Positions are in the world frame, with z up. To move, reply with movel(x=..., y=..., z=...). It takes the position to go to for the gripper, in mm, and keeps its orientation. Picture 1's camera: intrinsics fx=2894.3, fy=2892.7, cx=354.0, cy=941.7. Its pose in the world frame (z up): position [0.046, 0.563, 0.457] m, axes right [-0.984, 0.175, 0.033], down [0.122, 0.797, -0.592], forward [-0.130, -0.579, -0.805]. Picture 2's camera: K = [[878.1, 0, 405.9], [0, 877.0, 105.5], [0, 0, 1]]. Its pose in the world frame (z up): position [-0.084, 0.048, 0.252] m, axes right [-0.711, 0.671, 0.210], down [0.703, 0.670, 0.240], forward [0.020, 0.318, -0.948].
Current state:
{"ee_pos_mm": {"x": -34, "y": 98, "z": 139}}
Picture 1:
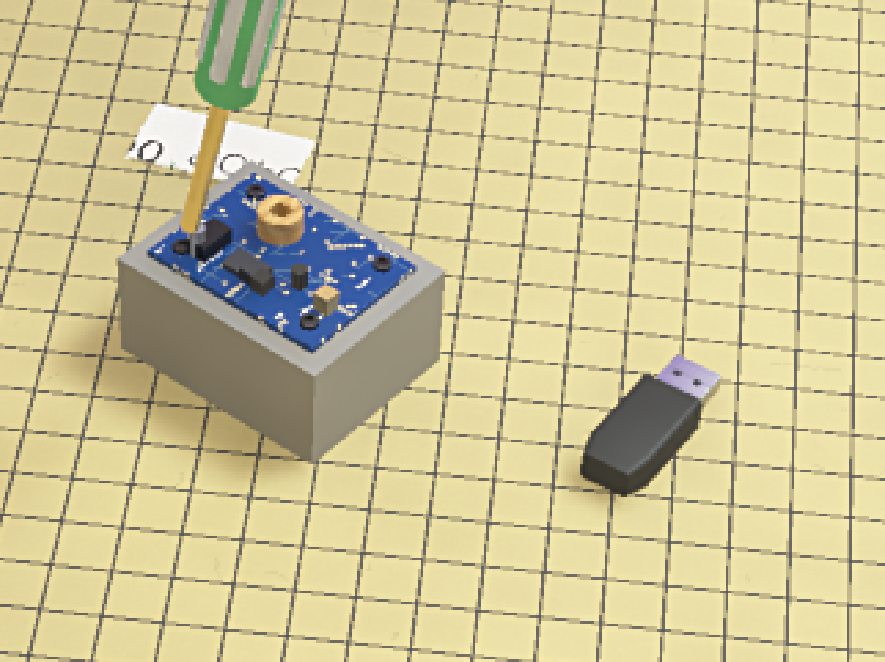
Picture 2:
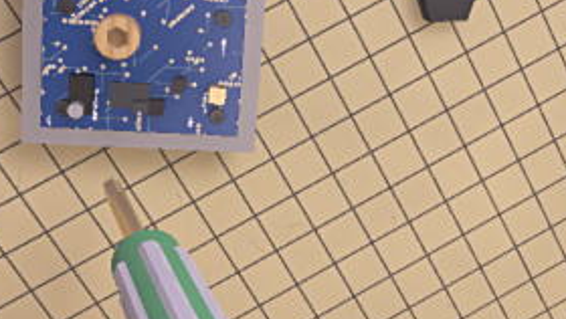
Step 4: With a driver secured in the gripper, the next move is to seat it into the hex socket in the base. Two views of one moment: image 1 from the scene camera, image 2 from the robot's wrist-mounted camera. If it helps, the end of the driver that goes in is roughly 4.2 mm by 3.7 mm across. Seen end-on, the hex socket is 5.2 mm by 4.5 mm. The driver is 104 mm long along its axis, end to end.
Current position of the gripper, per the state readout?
{"x": -34, "y": 98, "z": 139}
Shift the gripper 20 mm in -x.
movel(x=-54, y=98, z=139)
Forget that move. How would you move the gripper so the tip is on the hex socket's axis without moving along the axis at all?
movel(x=-57, y=76, z=139)
